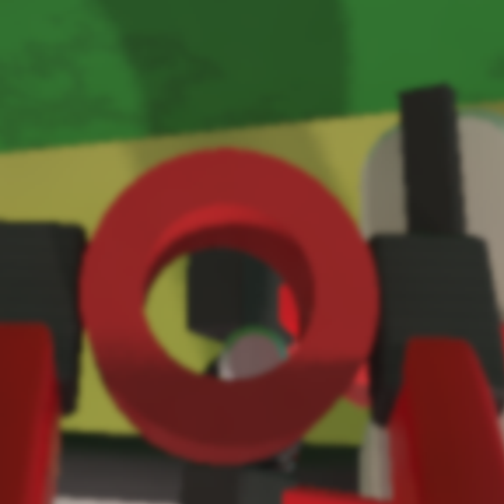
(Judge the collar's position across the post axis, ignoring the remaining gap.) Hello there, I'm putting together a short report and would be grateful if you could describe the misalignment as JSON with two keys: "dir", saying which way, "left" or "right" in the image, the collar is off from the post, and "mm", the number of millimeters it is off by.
{"dir": "left", "mm": 3.2}

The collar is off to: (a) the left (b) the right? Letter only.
a

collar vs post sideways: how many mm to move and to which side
3.2 mm, right

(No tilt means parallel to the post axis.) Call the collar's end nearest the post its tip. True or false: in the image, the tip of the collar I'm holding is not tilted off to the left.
False

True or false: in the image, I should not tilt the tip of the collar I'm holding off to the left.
True

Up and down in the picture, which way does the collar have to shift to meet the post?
Down

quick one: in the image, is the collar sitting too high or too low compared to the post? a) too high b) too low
a

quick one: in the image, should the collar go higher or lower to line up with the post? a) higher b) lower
b
